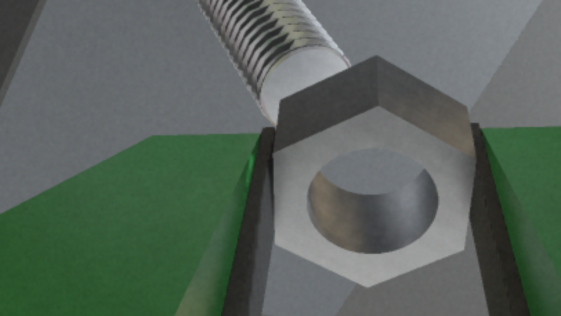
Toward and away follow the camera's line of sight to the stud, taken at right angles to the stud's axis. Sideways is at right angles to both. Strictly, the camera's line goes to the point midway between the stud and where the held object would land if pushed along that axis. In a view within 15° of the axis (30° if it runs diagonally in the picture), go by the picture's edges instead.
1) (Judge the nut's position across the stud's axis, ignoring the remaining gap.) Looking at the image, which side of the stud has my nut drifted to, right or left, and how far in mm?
Right, 1.5 mm
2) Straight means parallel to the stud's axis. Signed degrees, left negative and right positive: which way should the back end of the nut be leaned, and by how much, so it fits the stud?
+18°
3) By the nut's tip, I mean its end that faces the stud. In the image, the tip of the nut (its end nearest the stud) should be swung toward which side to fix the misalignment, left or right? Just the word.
left
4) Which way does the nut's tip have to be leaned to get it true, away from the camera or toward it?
Toward
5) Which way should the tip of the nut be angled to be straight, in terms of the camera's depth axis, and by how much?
Toward the camera, 12°
